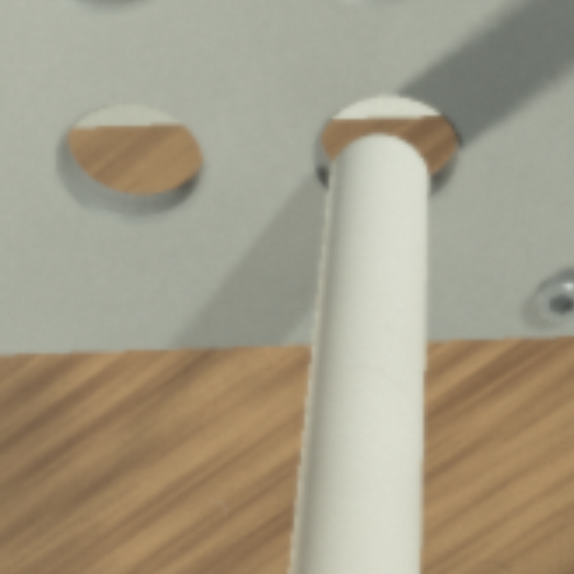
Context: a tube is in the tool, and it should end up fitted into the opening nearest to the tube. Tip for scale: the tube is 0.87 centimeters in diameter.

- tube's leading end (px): [379, 171]
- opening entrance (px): [388, 156]
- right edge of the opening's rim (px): [458, 158]
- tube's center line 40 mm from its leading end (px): [358, 512]
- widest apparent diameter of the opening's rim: 140 px
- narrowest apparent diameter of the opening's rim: 111 px
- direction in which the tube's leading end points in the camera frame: [0.00, -0.47, 0.88]
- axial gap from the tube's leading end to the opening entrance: 2.1 mm
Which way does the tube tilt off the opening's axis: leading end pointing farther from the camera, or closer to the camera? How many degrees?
farther, 2.9°
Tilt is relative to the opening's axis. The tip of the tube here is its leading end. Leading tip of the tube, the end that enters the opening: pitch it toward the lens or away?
Toward the lens
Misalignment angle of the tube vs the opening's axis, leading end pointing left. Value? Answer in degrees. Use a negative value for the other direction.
-1.0
